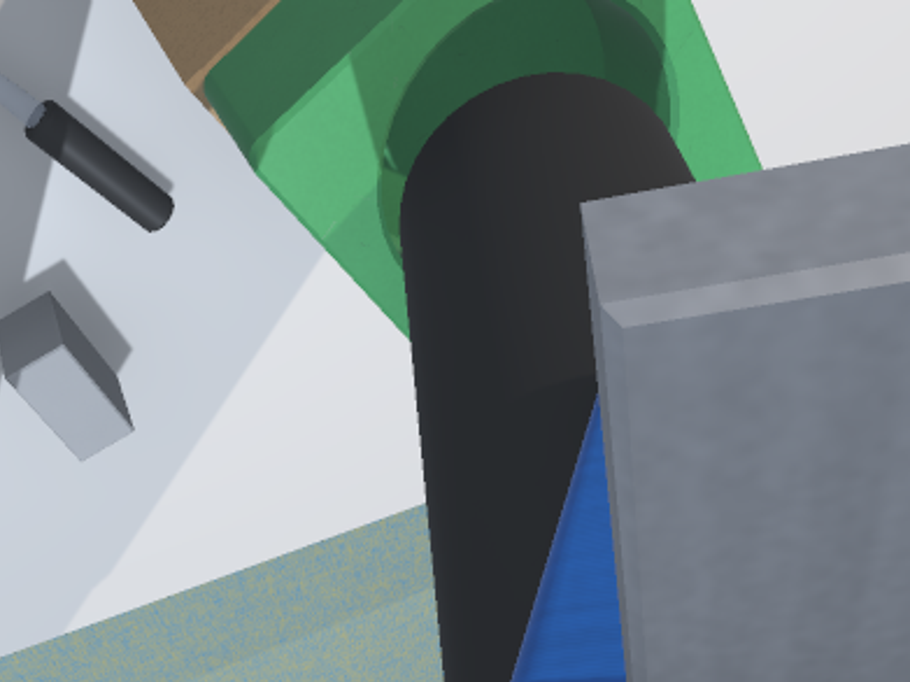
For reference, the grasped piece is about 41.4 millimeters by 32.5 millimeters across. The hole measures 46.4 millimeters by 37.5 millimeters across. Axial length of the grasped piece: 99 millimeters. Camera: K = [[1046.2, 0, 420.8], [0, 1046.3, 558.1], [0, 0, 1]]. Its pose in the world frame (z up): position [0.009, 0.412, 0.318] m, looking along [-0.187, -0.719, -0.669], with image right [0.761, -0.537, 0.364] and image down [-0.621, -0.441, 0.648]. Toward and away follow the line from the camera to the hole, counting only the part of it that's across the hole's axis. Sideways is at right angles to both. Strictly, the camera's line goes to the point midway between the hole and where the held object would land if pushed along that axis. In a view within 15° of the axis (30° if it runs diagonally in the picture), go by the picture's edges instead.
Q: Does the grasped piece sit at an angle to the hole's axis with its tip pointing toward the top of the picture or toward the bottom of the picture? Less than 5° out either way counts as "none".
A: up
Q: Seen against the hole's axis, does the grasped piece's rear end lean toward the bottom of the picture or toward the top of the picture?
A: down
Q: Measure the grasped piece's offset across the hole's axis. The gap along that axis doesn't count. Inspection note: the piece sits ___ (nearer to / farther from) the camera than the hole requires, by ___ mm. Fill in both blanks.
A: Farther from, 2.7 mm
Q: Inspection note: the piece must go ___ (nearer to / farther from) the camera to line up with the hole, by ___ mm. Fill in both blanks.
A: Nearer to, 2.7 mm
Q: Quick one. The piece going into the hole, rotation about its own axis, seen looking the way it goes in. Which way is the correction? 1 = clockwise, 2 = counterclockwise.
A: 2
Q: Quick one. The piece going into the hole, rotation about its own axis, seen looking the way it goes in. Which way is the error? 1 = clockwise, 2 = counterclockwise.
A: 1
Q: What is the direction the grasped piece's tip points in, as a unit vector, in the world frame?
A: [0.26, -0.16, -0.95]
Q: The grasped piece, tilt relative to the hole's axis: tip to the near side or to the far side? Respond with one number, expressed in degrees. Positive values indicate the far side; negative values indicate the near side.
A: 12.0
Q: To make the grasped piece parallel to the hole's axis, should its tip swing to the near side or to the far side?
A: near side
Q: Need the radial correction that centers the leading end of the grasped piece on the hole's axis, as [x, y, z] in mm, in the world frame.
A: [4.0, 3.5, 0.0]
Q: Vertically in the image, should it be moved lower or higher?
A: Higher
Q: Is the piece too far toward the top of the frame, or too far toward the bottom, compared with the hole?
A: Too far toward the bottom
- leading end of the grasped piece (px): (541, 220)
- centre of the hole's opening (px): (533, 166)
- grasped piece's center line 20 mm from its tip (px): (563, 293)
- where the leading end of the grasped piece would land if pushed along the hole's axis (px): (522, 201)
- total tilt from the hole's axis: 17.8°
